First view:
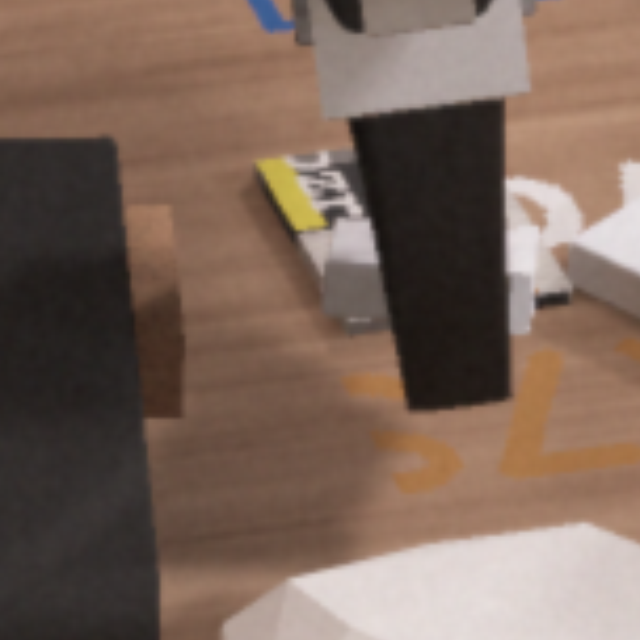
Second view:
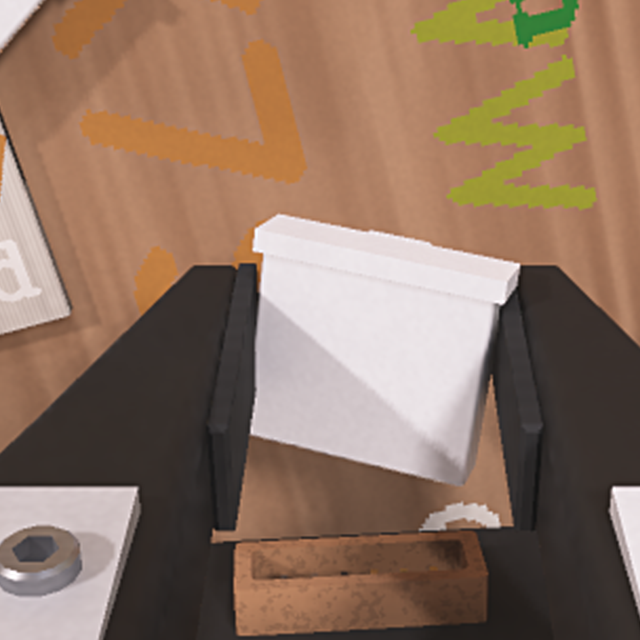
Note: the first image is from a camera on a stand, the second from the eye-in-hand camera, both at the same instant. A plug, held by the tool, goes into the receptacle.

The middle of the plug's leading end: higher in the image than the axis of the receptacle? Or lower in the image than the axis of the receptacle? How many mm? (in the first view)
higher, 4.1 mm
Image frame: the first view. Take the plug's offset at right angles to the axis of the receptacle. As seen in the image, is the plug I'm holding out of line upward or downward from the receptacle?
upward
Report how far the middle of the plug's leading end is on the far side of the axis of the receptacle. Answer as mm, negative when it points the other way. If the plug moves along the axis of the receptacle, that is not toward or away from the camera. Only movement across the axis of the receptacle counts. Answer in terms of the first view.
-2.7
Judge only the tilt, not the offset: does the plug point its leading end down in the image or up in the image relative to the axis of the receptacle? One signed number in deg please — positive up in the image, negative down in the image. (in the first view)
5
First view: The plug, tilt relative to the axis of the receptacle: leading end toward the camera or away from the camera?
away
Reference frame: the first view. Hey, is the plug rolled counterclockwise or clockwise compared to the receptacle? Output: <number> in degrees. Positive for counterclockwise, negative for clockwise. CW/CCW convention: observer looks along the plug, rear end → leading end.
-21
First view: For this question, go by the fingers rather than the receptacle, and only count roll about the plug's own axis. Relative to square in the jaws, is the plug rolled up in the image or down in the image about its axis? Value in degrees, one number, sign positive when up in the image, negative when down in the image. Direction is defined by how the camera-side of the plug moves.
16
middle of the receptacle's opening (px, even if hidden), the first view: (176, 310)
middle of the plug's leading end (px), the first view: (328, 265)
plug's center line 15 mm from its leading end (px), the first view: (484, 276)
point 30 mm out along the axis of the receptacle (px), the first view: (487, 306)
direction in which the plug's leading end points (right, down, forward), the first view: [-0.99, -0.07, 0.14]
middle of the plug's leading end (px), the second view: (359, 450)
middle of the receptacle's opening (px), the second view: (358, 559)
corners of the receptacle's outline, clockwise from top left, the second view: (251, 550), (461, 539), (469, 568), (251, 580)
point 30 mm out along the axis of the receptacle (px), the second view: (352, 273)
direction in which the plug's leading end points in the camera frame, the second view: [-0.13, 0.93, 0.35]
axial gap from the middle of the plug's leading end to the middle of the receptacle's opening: 14.5 mm
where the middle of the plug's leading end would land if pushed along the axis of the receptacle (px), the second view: (362, 585)
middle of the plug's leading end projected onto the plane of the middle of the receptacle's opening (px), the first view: (177, 267)
